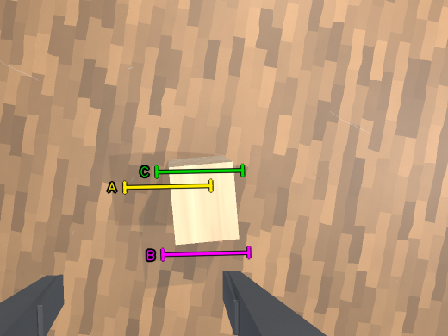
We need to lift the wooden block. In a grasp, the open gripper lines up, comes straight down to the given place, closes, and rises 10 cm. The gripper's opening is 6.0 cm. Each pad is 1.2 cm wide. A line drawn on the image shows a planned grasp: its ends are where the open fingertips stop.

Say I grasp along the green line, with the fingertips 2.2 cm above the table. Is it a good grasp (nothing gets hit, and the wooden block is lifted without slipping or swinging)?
Yes.
